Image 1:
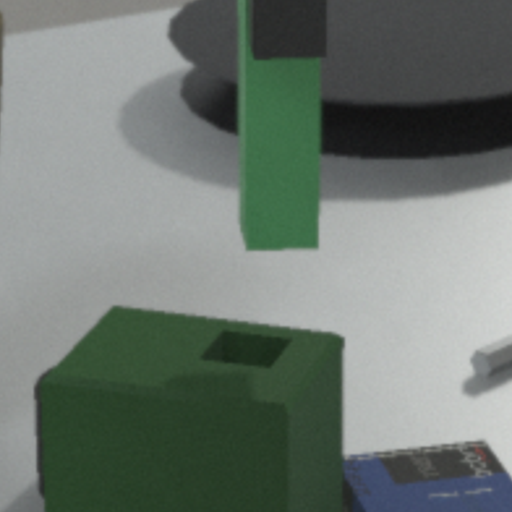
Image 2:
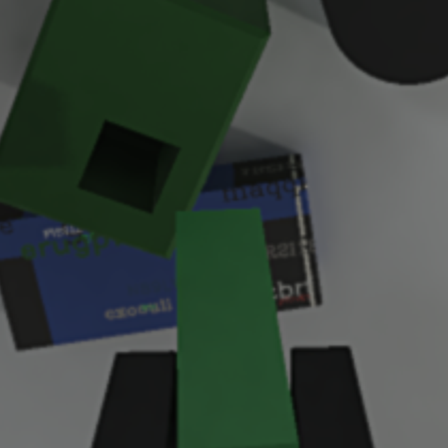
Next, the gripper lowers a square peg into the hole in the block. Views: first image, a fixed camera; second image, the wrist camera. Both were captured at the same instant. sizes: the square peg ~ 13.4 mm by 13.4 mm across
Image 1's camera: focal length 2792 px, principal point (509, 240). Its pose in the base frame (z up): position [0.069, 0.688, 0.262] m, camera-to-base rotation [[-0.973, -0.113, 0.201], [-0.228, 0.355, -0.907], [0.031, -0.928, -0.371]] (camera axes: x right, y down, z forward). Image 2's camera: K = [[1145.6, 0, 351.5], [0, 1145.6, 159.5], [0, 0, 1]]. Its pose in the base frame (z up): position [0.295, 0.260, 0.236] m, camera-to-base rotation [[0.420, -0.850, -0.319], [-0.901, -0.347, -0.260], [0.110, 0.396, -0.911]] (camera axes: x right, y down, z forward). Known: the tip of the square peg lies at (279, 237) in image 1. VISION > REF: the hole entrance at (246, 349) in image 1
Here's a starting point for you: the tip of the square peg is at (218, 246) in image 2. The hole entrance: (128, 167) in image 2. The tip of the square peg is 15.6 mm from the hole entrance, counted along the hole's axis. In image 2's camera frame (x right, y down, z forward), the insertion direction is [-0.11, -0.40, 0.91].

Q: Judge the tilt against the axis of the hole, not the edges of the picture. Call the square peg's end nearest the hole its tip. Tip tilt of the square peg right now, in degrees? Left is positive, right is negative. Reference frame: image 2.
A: +2°
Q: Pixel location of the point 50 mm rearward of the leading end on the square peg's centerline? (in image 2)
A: (234, 435)
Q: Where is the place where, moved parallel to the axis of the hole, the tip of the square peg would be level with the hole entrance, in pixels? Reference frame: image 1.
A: (279, 314)
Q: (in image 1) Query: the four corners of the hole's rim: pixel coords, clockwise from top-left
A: (222, 330), (292, 339), (270, 368), (198, 359)
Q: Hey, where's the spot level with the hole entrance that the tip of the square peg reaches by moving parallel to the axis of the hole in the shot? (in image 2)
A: (218, 205)
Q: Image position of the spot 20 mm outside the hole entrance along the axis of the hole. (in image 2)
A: (120, 219)
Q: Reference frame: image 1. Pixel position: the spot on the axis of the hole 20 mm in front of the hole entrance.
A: (245, 247)
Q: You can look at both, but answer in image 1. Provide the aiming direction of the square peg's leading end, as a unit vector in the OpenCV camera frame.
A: [-0.03, 0.94, 0.34]
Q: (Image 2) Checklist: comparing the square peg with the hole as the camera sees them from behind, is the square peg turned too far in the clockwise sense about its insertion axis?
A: No
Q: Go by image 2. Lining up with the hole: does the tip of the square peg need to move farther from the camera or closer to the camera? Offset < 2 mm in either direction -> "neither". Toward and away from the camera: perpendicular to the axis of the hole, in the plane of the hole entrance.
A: closer
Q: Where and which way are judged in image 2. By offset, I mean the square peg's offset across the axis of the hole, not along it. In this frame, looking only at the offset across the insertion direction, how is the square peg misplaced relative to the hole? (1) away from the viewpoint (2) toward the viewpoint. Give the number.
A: 1
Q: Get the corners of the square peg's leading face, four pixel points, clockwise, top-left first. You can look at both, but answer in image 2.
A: (175, 211), (259, 208), (260, 280), (178, 284)
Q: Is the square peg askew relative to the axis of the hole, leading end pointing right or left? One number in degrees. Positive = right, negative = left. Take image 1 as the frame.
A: 0
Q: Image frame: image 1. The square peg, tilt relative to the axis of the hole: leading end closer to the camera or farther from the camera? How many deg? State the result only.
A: closer, 2 degrees
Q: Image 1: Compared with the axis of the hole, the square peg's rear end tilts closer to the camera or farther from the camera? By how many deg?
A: farther, 2 degrees
